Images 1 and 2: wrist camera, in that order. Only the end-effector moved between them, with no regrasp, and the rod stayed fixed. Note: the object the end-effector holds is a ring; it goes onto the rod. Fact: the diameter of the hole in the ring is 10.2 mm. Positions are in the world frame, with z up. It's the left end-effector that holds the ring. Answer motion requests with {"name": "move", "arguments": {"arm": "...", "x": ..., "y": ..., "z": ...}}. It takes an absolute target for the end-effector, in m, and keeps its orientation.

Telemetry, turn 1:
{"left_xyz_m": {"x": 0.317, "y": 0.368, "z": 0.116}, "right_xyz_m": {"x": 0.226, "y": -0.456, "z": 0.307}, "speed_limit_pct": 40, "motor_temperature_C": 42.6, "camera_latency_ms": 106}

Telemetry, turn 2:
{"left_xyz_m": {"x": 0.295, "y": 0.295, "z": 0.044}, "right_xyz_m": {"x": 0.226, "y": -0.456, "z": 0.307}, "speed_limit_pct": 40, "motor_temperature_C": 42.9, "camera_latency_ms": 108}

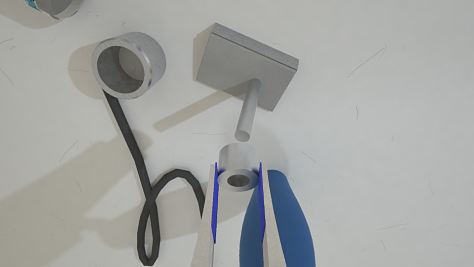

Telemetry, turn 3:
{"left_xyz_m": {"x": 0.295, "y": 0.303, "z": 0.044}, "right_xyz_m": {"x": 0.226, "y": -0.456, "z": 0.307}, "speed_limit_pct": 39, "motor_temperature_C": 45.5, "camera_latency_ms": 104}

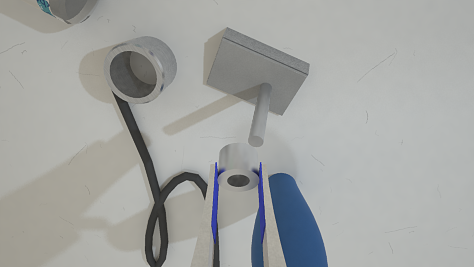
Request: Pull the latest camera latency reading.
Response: 104 ms
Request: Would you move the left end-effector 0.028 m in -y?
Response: {"name": "move", "arguments": {"arm": "left", "x": 0.295, "y": 0.275, "z": 0.044}}
